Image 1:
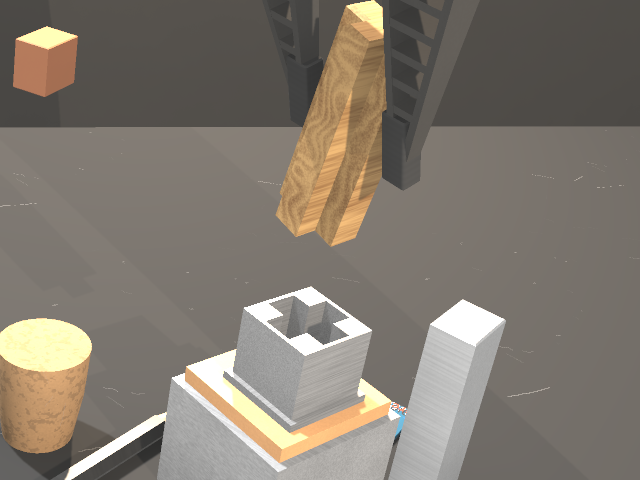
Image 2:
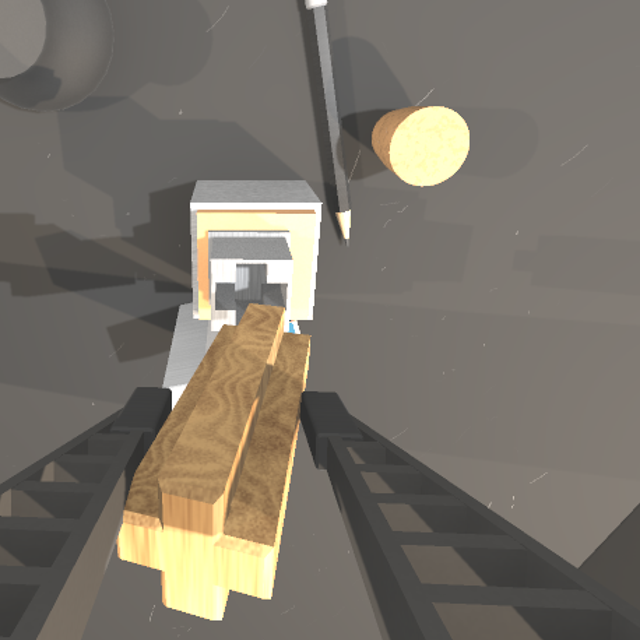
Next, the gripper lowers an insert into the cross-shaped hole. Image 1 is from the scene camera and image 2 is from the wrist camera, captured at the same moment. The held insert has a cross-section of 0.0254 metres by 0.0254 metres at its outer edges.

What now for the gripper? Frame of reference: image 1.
Tilt the insert's back end 8 degrees left and 13 degrees away from the camera, pivoting on its tip. Move the insert 4.0 mm right. Then slide it straight in.
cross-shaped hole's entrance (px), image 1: (308, 319)
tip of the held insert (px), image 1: (315, 218)
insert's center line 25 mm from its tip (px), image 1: (340, 155)
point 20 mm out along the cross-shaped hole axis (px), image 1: (319, 265)
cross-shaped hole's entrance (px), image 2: (250, 296)
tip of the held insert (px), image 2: (266, 343)
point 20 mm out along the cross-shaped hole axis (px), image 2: (253, 324)
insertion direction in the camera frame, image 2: [0.02, -0.36, 0.93]
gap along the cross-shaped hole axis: 36.2 mm
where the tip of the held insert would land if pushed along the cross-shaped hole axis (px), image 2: (258, 289)
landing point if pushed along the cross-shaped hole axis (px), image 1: (295, 317)
